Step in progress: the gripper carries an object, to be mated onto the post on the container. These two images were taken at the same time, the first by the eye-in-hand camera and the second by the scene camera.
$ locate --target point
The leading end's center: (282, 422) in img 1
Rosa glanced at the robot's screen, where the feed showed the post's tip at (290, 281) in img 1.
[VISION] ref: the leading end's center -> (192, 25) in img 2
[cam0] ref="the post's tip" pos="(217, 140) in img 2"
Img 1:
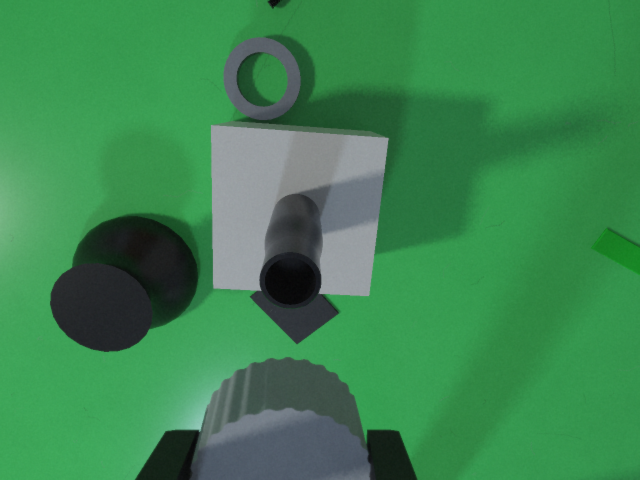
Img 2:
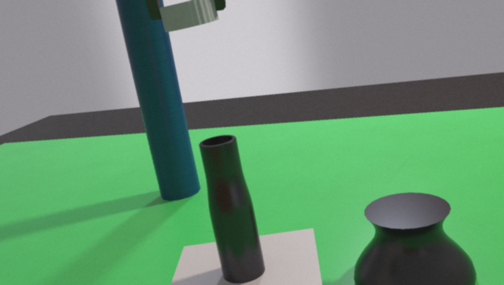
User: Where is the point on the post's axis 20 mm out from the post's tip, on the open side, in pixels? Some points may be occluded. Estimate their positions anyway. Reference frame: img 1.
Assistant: (287, 313)
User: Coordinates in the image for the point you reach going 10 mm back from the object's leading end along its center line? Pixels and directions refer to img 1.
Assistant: (282, 472)
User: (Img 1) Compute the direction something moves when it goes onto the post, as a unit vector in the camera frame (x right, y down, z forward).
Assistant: [-0.03, -0.32, 0.95]
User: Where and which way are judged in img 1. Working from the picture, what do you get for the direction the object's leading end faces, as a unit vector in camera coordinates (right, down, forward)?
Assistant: [-0.08, -0.32, 0.94]
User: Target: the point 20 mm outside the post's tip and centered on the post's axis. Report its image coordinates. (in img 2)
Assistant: (209, 102)
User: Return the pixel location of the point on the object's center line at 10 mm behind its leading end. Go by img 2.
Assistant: (186, 4)
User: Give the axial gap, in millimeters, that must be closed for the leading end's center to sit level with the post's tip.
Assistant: 59 mm
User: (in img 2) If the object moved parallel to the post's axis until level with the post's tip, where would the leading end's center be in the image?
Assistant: (215, 140)
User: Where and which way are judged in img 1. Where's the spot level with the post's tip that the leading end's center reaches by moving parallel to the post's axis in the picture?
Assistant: (293, 281)
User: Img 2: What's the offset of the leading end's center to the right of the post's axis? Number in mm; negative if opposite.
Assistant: -1
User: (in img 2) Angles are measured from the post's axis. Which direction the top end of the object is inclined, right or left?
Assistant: It is inclined to the left.
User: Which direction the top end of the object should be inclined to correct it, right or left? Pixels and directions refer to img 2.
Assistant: It should be inclined to the right.
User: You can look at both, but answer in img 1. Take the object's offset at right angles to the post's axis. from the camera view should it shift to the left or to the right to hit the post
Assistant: to the left
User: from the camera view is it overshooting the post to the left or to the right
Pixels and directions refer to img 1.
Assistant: to the right
